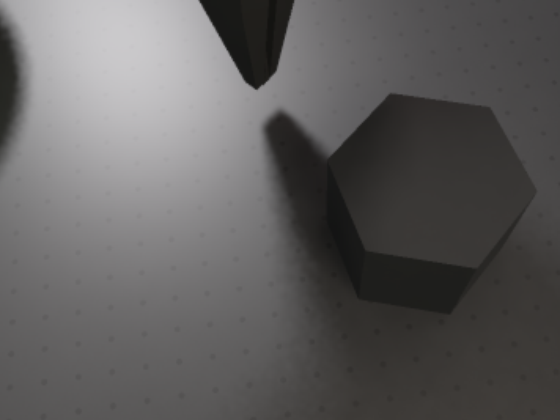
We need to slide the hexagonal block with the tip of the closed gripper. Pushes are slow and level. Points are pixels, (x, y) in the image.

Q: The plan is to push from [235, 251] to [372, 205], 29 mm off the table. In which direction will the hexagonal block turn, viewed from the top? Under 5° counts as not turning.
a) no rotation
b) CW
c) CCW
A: a
